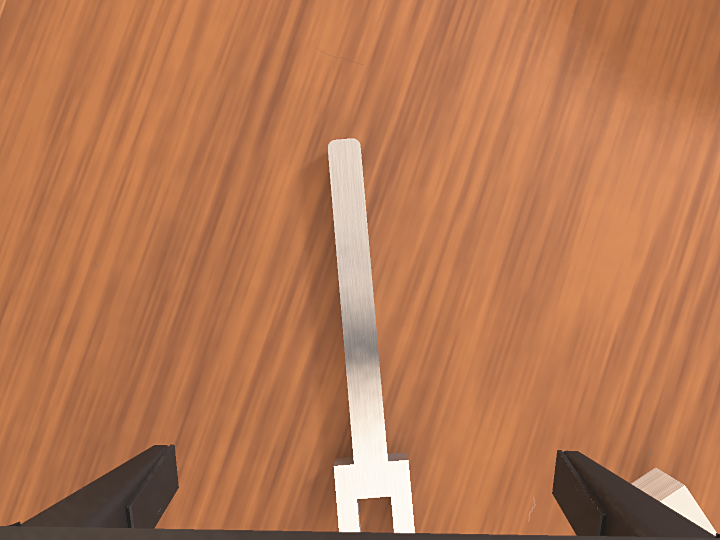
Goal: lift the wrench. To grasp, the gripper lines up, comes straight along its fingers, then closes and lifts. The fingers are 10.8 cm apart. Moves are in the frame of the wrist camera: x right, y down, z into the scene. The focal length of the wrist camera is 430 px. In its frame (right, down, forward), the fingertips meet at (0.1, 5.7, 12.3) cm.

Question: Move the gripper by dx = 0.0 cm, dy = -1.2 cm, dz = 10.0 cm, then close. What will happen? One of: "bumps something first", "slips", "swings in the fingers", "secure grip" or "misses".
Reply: misses

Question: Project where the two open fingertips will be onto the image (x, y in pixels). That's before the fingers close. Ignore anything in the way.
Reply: (259, 355) and (467, 357)

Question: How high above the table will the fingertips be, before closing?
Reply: 2.2 cm

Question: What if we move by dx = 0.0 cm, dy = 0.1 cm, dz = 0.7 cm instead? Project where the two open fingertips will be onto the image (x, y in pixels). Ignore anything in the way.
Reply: (186, 460) and (543, 465)

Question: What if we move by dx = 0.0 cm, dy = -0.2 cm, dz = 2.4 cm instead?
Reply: (207, 427) and (522, 432)

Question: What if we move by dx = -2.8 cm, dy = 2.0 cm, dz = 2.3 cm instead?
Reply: (126, 493) and (441, 498)

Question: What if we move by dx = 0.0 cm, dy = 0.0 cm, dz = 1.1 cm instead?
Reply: (192, 449) and (537, 454)

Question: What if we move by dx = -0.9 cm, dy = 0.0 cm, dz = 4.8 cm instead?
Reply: (204, 411) and (475, 415)

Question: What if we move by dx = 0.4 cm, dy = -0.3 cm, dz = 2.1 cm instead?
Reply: (215, 429) and (537, 433)

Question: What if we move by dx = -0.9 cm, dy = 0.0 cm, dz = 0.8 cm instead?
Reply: (159, 454) and (512, 459)

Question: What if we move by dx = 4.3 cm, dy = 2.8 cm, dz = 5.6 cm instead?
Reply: (337, 470) and (597, 474)
